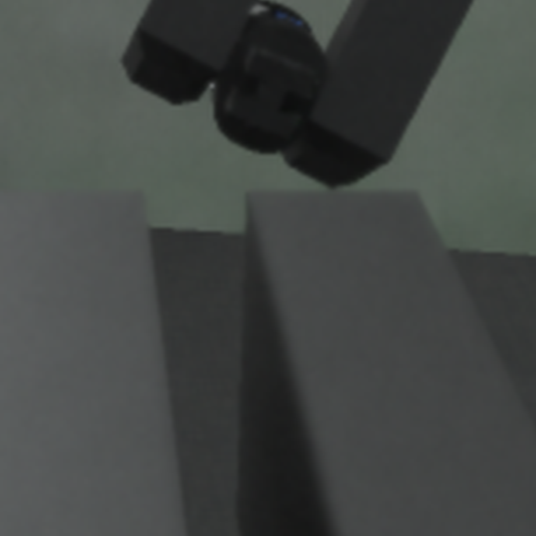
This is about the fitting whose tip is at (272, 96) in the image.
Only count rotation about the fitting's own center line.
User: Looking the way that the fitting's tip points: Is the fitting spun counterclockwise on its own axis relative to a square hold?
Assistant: no

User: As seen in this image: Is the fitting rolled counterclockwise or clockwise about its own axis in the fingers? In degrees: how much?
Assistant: 5° counterclockwise

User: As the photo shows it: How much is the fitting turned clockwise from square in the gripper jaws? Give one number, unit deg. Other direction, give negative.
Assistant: -5

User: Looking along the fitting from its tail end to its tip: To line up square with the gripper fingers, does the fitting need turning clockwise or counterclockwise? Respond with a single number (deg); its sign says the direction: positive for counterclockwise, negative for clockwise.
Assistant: 5

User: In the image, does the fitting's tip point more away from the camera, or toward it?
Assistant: toward
